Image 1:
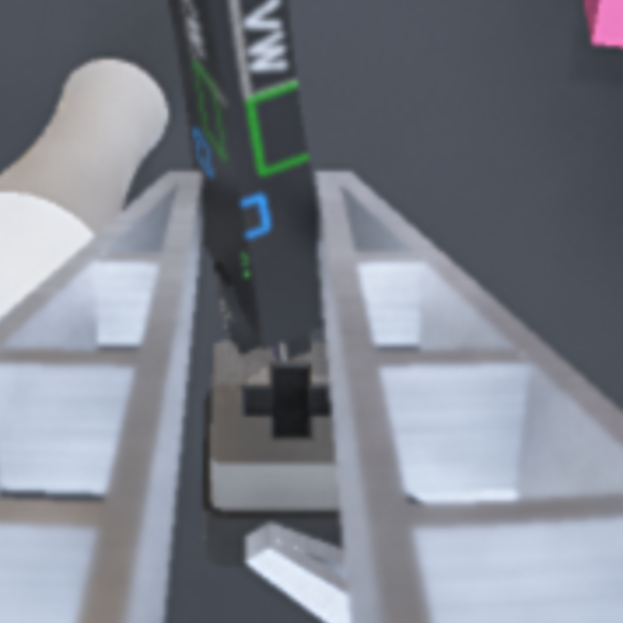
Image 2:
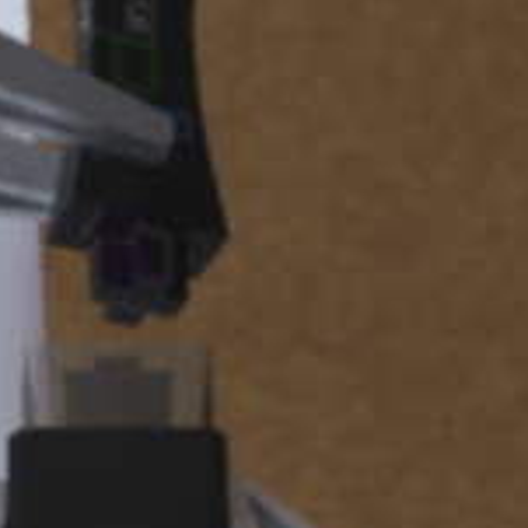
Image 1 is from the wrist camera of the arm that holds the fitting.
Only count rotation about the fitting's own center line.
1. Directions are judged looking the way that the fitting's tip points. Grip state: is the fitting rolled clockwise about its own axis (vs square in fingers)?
No
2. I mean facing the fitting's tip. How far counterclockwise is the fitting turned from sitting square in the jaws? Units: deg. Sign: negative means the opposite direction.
-23
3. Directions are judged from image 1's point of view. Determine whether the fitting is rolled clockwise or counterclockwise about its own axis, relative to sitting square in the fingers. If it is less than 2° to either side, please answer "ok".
Counterclockwise
